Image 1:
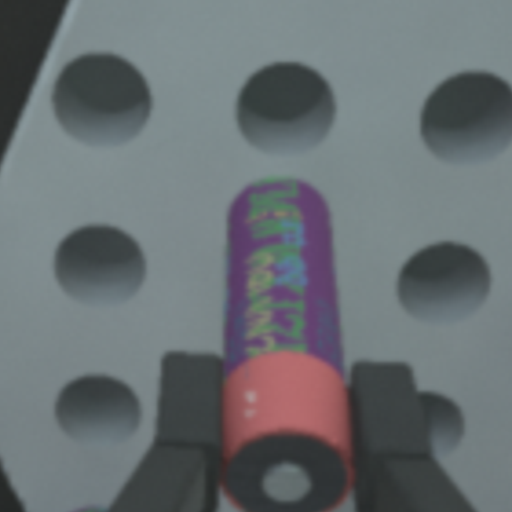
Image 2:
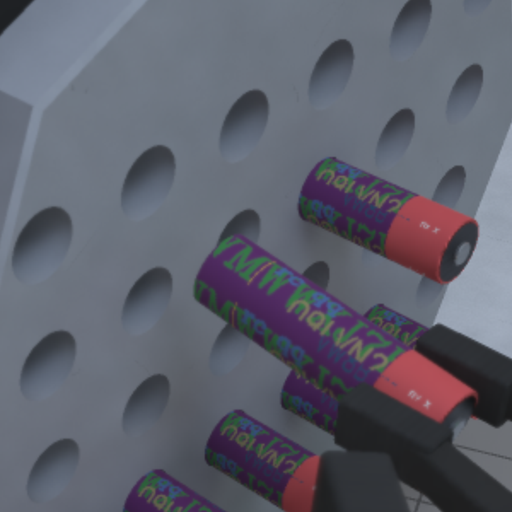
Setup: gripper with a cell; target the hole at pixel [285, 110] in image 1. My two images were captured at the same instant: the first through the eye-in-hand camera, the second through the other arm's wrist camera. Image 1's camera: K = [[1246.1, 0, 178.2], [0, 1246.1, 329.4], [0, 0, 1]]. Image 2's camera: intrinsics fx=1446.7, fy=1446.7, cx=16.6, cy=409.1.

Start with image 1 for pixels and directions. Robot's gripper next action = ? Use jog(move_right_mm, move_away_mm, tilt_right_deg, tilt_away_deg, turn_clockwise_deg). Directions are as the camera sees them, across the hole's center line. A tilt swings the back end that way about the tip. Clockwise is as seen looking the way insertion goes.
jog(3.4, -11.9, 2, -8, 0)
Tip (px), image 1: [278, 220]
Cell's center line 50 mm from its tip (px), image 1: [284, 406]
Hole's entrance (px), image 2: [148, 183]
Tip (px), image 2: [219, 267]
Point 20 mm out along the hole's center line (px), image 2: [213, 215]
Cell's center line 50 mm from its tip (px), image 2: [393, 388]
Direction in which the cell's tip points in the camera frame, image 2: [-0.68, -0.56, 0.47]
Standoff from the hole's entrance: 23.3 mm
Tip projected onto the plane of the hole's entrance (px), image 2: [144, 229]
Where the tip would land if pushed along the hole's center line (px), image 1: [274, 171]

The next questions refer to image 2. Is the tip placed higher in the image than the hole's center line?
No

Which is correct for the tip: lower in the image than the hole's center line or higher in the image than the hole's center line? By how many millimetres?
Lower, 10.0 mm
